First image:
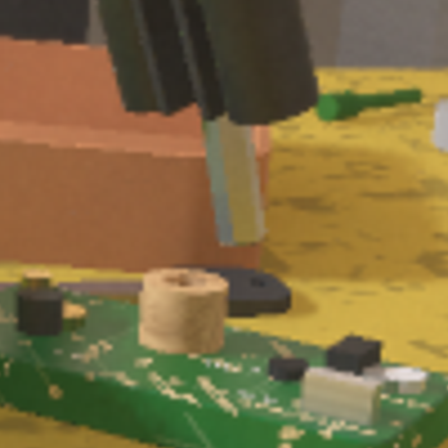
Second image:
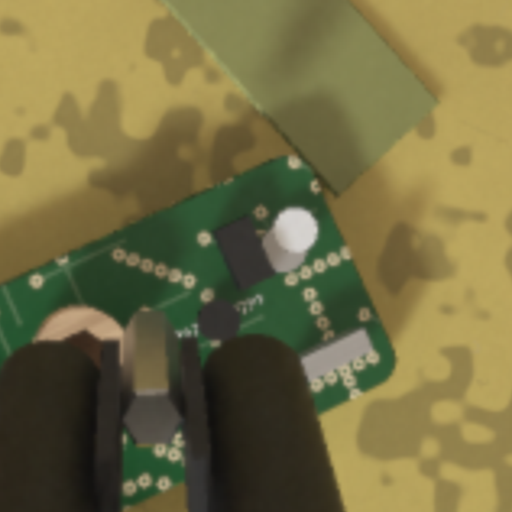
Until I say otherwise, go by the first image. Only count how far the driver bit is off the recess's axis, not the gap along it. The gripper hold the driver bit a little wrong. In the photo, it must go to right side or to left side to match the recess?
Left side
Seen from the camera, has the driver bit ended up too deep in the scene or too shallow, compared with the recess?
Too shallow
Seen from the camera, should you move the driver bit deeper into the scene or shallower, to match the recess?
Deeper
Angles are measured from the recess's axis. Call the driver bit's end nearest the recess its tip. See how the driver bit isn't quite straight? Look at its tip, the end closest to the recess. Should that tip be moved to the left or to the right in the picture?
Left
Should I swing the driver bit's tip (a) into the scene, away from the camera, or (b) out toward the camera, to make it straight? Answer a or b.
b
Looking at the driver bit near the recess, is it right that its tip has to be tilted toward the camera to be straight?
Yes
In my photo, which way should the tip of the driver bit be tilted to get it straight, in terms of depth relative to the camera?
Toward the camera
